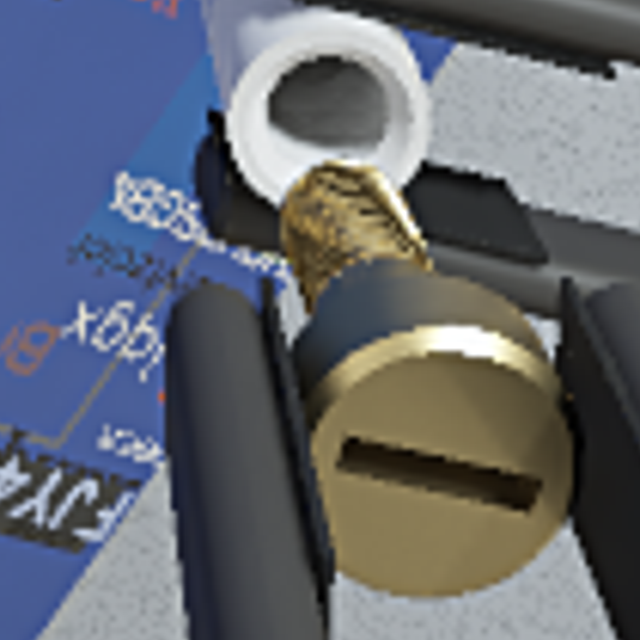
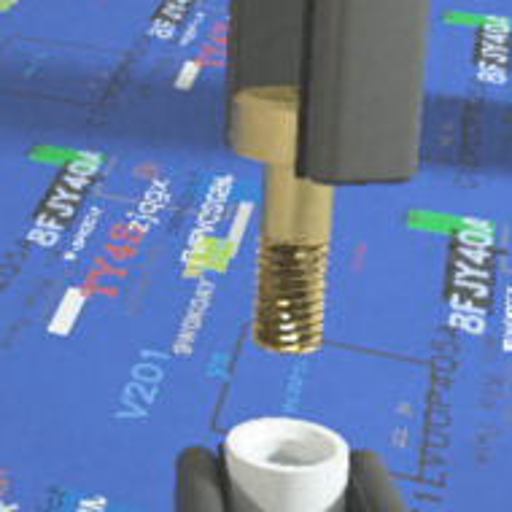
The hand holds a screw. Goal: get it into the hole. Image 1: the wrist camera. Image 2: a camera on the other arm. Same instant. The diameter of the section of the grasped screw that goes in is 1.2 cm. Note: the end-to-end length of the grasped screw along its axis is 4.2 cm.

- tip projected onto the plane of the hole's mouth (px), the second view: [279, 440]
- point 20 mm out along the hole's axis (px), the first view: [359, 217]
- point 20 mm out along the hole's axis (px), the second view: [293, 332]
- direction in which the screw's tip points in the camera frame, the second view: [-0.04, 0.97, 0.23]
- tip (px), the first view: [340, 214]
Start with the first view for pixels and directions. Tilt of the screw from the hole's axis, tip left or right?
left
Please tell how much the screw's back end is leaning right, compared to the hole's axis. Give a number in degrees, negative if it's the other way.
2
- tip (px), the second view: [285, 342]
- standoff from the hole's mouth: 18 mm
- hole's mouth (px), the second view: [287, 443]
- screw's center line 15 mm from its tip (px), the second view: [292, 257]
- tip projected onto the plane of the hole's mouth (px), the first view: [315, 130]
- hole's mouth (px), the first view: [329, 123]
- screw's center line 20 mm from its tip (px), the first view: [382, 324]
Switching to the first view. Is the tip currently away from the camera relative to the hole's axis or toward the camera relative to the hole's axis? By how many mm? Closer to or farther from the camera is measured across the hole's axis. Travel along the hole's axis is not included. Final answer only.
0 mm
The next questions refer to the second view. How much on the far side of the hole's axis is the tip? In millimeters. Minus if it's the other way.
1
